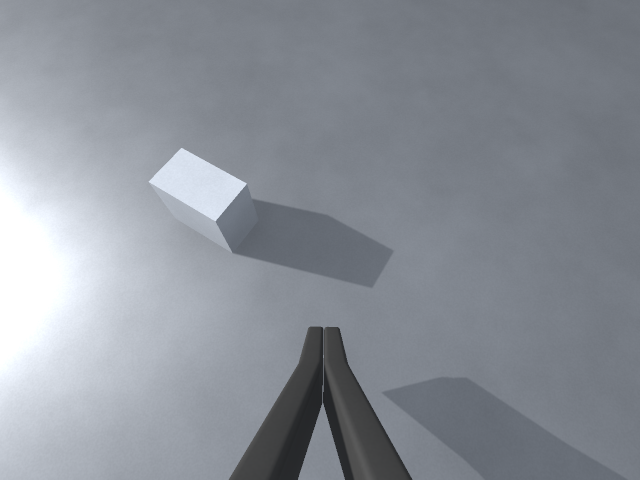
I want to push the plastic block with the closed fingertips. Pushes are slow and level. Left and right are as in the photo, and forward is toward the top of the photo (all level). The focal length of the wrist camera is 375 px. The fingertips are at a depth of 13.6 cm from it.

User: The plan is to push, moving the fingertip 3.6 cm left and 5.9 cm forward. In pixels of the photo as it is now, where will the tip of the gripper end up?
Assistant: [239, 206]

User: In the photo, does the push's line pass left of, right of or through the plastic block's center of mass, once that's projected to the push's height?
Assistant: Right of it

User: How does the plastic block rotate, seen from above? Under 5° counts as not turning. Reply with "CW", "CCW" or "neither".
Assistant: CCW

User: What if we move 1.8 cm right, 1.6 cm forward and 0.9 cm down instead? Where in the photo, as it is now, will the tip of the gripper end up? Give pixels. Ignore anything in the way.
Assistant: [368, 310]
